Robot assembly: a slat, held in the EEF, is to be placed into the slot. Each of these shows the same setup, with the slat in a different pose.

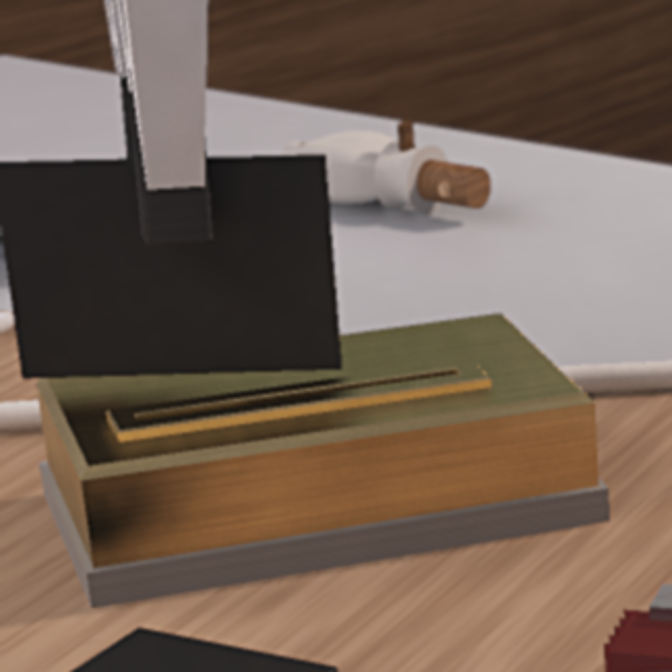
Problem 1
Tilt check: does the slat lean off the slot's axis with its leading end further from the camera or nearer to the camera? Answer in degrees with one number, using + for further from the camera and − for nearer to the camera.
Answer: 0
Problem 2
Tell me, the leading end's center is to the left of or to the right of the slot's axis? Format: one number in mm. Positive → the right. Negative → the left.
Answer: -20.8
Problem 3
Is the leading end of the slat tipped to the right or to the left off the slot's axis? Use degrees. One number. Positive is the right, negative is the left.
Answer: -1
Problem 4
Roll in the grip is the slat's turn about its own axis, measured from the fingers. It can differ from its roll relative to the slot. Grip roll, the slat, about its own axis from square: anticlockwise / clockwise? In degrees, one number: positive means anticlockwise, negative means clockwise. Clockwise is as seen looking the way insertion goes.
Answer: -15
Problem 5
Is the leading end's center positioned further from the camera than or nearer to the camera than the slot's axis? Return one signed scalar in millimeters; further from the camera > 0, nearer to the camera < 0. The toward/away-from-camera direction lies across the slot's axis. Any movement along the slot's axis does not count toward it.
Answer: 15.3
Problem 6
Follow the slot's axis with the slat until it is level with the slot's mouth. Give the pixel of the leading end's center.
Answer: (183, 375)
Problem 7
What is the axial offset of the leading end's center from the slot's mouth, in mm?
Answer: 0.5 mm

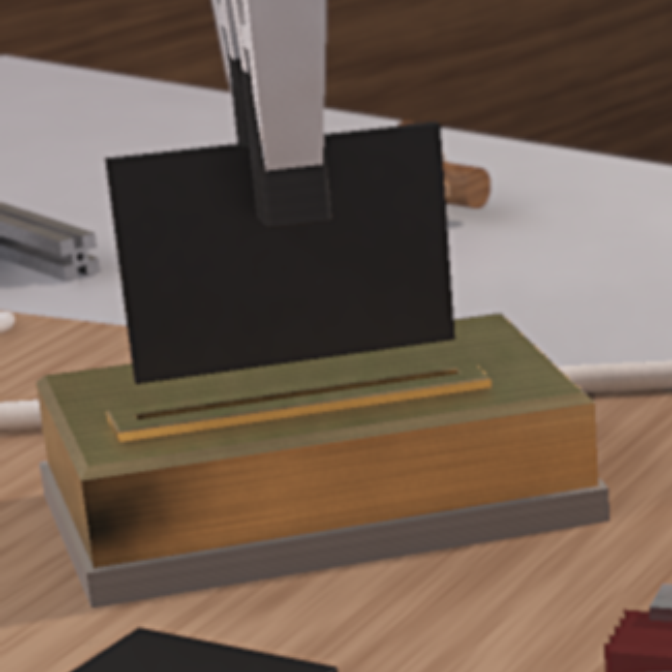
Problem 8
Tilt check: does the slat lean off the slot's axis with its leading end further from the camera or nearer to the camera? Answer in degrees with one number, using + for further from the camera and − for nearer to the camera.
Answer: 0
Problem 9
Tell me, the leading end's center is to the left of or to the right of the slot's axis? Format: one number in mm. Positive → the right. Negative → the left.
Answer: 0.0
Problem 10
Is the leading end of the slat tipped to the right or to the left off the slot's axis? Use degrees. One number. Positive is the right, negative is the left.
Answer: 0
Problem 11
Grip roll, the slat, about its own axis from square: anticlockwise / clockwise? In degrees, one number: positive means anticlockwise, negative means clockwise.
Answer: 0
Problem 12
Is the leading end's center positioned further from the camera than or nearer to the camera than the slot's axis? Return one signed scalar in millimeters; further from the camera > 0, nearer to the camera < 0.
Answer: 0.0
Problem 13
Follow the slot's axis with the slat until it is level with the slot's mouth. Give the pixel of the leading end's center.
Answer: (301, 393)
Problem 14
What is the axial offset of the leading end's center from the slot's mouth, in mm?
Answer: 6.3 mm

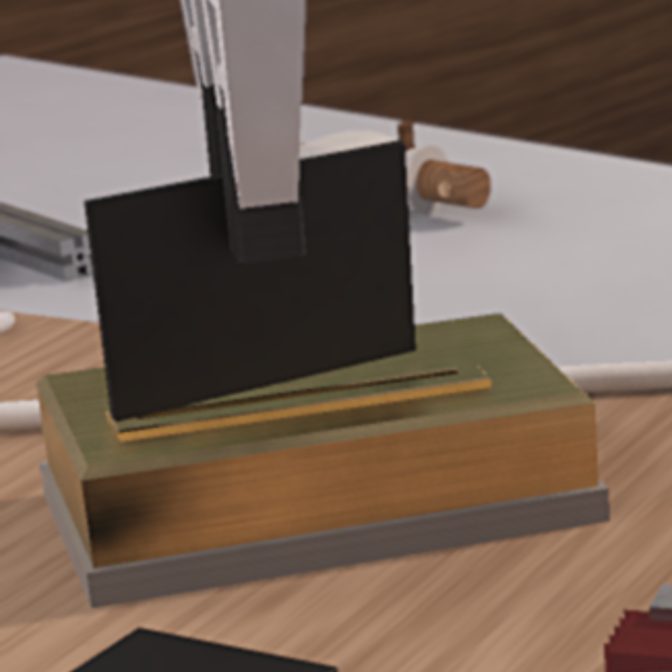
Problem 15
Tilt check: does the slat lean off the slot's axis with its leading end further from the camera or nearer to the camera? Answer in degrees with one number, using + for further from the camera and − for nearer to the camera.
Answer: 5
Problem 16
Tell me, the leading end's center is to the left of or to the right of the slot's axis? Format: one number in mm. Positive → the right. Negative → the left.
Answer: -5.7
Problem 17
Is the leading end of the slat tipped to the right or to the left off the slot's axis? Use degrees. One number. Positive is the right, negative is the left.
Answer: -1
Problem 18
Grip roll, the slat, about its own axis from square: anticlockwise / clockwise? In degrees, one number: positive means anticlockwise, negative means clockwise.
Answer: 12
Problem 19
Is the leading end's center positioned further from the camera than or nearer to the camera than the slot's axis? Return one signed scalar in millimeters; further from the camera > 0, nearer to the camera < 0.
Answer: -2.7
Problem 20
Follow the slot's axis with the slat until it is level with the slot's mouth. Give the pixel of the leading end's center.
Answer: (269, 400)
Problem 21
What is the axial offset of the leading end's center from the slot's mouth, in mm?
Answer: 3.2 mm

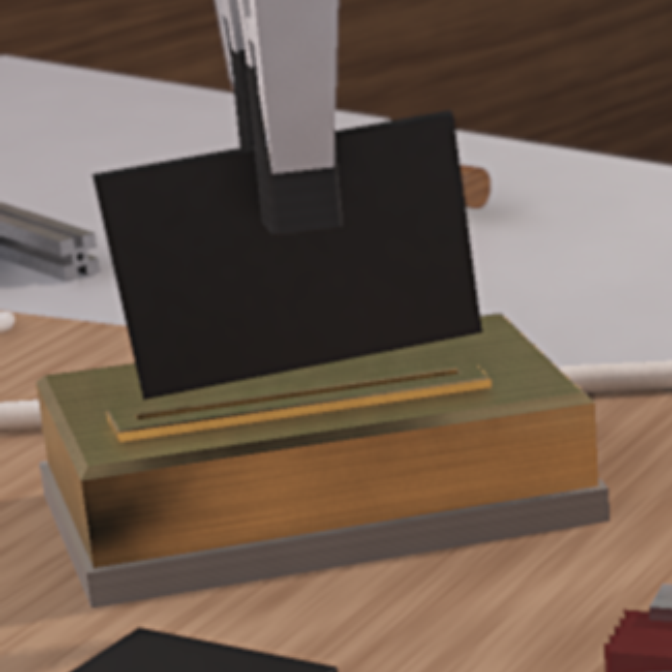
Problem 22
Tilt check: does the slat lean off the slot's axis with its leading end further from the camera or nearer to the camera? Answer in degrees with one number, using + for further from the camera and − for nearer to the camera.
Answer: 8
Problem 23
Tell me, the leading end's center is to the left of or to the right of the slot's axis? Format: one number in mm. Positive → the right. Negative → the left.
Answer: 2.8
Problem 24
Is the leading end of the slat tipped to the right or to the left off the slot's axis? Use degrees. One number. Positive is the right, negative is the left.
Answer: 4
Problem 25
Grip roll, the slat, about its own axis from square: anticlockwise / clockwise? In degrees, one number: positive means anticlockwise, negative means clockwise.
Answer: -5
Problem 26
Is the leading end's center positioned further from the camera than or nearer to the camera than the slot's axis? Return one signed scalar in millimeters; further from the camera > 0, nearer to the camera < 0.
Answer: -25.4
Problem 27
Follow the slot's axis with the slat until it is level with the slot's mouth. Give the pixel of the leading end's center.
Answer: (321, 441)
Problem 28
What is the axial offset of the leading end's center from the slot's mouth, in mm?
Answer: 14.1 mm

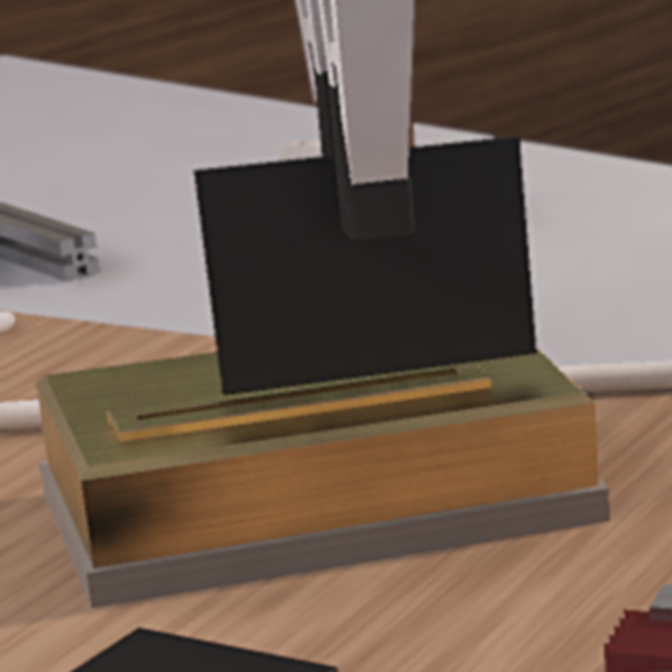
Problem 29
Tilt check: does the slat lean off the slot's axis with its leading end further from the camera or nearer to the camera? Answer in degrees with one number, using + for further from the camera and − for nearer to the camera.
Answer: -6
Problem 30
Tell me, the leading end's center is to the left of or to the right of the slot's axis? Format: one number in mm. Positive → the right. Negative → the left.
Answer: 15.0
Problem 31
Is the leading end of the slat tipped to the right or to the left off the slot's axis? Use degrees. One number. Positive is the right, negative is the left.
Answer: 1
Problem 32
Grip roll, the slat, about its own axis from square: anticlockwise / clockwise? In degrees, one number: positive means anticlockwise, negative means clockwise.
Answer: 0
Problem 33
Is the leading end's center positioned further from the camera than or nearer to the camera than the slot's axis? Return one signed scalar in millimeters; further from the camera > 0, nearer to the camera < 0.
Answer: 2.5
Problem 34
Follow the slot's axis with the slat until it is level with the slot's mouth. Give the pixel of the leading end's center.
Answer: (383, 382)
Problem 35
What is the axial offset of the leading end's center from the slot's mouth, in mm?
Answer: 1.8 mm

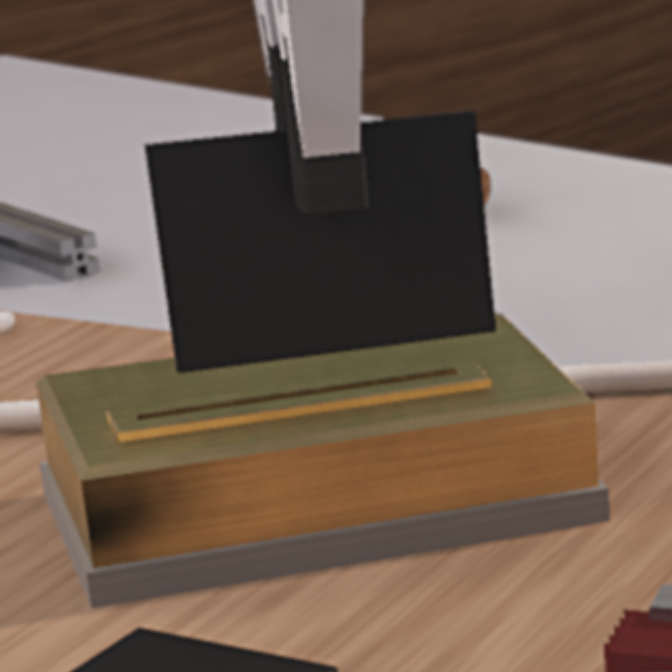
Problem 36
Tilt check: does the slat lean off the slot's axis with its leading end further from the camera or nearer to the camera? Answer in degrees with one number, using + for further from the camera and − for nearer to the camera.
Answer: -8
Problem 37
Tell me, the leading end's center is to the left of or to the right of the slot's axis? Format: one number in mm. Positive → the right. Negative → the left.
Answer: 7.6
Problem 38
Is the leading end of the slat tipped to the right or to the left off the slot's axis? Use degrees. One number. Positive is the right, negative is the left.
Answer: 1
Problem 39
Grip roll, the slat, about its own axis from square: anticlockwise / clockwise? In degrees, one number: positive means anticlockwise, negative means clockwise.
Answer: 0
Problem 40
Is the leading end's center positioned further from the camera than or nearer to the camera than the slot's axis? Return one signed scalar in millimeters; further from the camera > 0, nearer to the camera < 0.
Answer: 1.3
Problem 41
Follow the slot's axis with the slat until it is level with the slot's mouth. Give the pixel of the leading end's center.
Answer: (342, 387)
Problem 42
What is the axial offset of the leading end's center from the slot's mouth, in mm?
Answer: 7.0 mm

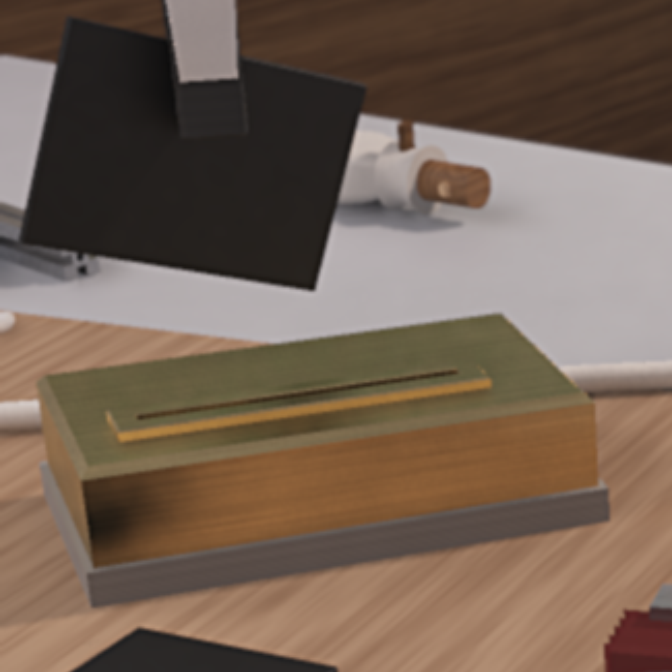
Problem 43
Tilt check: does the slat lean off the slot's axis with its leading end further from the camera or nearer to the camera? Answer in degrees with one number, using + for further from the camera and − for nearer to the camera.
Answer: -5
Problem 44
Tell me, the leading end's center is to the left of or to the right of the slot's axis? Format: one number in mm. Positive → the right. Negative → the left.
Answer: -20.5
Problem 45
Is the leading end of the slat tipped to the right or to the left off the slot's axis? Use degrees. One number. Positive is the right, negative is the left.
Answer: -19
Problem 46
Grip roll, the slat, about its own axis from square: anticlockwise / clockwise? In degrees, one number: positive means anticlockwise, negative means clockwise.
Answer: 21
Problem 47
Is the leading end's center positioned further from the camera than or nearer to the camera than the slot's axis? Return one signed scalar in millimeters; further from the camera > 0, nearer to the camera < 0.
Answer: 18.1
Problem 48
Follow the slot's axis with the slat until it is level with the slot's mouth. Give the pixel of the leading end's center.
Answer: (185, 370)
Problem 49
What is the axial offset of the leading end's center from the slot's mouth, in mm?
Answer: 19.8 mm

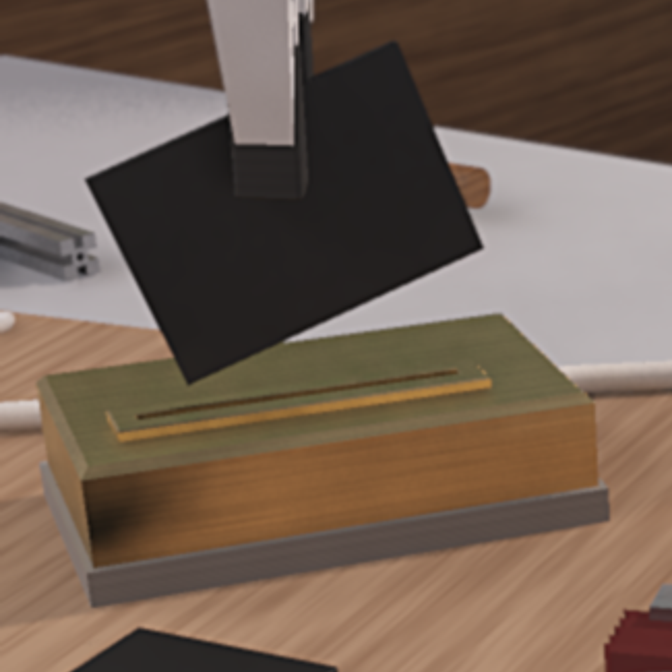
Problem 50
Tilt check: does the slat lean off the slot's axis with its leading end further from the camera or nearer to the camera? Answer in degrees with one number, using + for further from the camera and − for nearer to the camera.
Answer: 1
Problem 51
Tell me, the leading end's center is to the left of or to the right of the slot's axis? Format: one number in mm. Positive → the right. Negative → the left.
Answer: 7.7
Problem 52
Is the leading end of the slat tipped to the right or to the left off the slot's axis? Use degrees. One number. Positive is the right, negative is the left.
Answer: 19
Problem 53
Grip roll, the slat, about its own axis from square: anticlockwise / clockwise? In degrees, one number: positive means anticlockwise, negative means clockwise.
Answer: 20
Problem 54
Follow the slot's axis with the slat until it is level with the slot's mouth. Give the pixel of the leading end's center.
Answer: (343, 390)
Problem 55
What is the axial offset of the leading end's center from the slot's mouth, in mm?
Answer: 14.3 mm
